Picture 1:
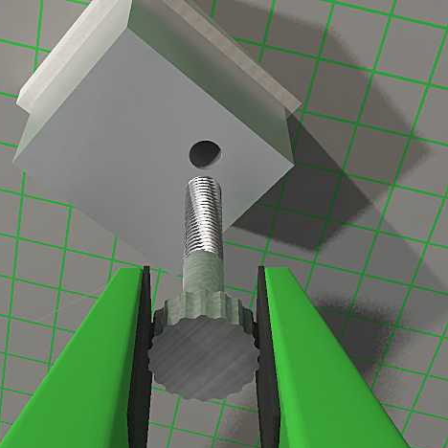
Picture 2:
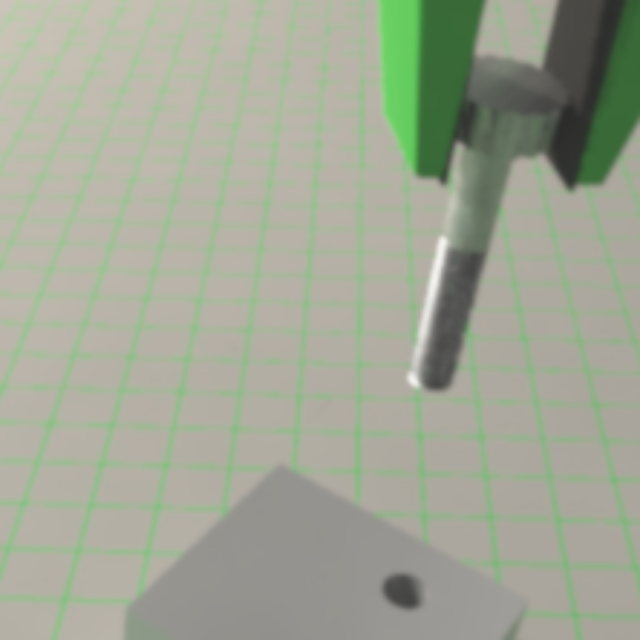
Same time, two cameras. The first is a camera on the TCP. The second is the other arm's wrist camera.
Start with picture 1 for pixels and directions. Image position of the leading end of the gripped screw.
[203, 190]
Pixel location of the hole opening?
[205, 155]
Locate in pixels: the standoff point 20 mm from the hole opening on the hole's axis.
[205, 218]
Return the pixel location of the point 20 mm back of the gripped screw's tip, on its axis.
[203, 274]
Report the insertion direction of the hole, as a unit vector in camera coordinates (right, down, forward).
[0.00, -0.59, 0.81]
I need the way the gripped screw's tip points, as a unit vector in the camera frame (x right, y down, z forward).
[0.00, -0.59, 0.81]
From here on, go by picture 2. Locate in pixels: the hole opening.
[405, 591]
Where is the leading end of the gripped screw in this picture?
[430, 379]
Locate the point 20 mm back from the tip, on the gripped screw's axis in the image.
[470, 224]
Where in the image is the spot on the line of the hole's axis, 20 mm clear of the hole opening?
[439, 467]
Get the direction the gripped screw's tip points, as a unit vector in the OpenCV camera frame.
[-0.15, 0.77, 0.62]
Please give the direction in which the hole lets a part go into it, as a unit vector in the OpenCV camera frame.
[-0.15, 0.77, 0.62]
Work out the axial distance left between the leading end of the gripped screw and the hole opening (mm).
25.6
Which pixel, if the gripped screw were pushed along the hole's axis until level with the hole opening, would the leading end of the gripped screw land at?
[389, 540]
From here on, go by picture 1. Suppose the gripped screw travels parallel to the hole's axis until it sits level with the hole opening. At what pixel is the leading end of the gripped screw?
[203, 110]
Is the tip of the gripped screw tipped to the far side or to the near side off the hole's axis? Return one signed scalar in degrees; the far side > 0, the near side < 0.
0.0
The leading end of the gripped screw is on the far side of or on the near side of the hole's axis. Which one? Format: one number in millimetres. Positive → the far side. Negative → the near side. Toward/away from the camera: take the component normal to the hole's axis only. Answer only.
-8.0
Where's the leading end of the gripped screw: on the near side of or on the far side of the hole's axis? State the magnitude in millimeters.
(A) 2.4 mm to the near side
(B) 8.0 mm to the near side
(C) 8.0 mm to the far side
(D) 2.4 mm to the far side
B
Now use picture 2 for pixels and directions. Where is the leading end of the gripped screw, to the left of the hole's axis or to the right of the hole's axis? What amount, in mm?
3.4 mm left
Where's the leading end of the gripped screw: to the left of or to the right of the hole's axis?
left
